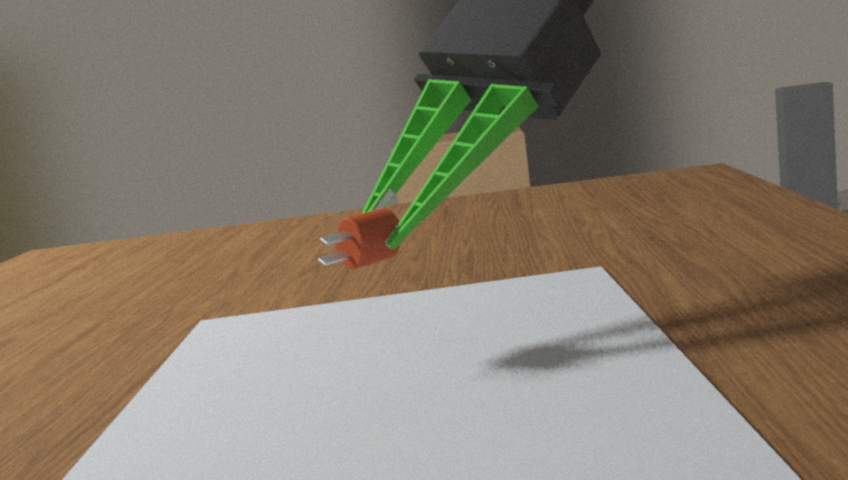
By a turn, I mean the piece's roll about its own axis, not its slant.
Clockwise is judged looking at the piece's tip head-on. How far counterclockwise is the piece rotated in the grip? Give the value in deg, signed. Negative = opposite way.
-16.1
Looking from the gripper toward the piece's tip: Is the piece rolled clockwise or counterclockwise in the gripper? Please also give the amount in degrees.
16.1° counterclockwise
